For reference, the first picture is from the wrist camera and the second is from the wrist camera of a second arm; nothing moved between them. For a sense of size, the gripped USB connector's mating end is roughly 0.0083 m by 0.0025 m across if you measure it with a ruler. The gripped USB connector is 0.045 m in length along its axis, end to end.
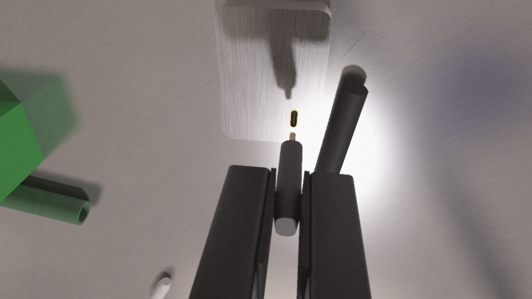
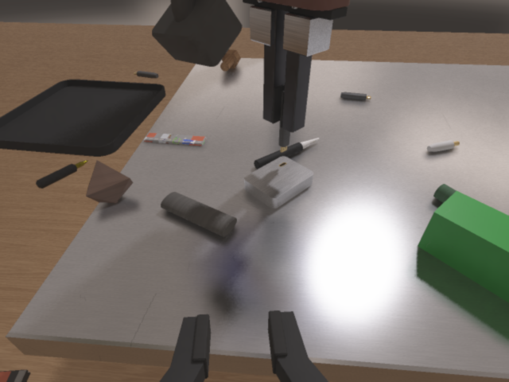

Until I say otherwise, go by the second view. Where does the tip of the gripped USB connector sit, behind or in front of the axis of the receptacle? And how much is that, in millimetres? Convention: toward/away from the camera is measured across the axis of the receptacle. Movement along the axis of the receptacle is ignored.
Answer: 0.1 mm in front
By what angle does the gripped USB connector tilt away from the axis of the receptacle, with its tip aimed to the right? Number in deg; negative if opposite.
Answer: 0
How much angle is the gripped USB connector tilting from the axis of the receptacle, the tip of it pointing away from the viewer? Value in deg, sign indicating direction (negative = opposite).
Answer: 0
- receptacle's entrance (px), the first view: [293, 118]
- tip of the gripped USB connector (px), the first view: [292, 140]
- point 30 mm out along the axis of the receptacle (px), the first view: [290, 161]
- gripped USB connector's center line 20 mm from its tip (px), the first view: [289, 172]
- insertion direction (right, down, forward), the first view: [0.12, -0.59, 0.80]
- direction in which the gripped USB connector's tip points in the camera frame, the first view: [0.12, -0.59, 0.80]
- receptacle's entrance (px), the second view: [282, 164]
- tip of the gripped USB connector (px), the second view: [283, 150]
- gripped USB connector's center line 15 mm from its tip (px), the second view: [284, 137]
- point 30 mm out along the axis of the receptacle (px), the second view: [284, 139]
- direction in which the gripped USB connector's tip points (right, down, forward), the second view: [0.00, 0.77, 0.64]
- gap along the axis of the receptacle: 16.7 mm
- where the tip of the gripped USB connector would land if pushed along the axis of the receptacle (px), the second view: [282, 164]
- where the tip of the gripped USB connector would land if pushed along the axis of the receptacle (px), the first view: [293, 118]
